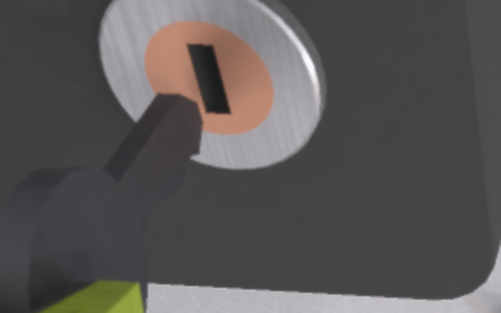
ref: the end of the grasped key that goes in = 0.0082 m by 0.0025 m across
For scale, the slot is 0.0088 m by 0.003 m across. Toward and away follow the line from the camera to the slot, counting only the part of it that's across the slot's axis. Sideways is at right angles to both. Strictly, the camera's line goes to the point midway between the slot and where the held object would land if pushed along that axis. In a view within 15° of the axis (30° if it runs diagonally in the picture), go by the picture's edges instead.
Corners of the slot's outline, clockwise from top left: (186, 43), (213, 44), (232, 114), (205, 113)
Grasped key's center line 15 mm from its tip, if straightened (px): (138, 189)

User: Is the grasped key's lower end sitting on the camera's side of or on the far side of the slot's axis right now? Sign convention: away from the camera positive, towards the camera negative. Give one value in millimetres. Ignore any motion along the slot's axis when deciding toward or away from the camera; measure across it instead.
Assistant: 3.5

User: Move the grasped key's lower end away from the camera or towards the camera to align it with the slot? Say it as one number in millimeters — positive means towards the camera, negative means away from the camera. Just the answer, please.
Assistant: 3.5

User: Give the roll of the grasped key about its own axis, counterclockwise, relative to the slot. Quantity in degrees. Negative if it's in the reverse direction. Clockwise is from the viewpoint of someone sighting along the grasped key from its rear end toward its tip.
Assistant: 1.2
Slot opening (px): (209, 79)
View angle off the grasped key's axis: 39.9°
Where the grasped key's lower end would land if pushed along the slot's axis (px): (196, 100)
